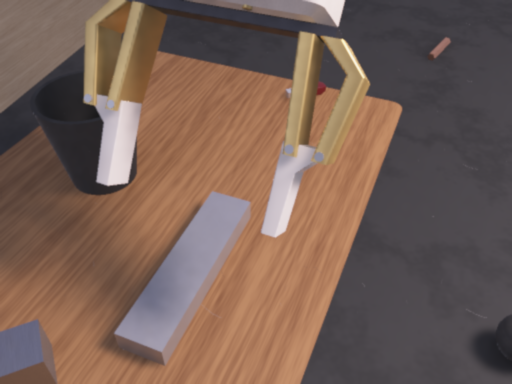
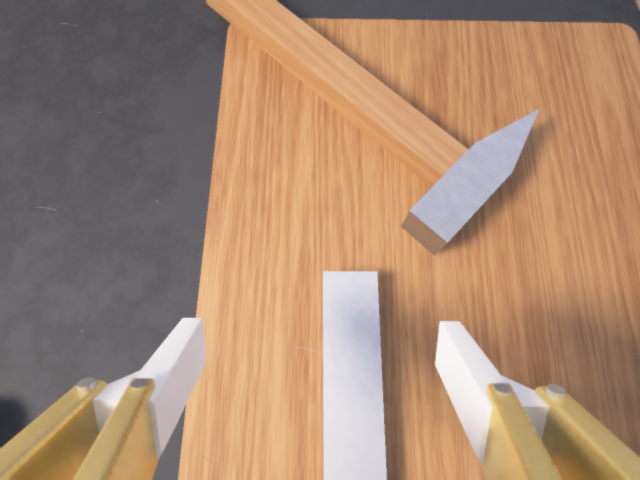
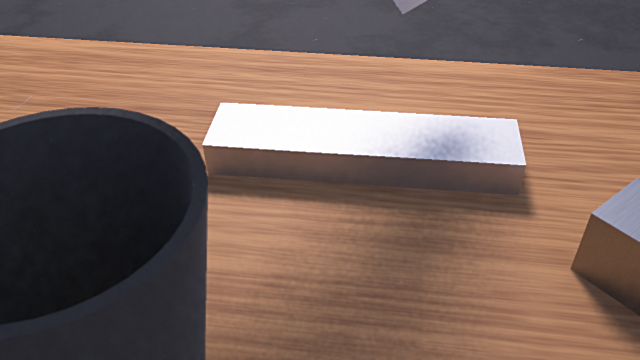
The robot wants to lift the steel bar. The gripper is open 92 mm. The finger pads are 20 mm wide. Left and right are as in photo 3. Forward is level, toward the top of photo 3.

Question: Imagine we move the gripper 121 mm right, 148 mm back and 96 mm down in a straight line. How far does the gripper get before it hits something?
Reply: About 179 mm
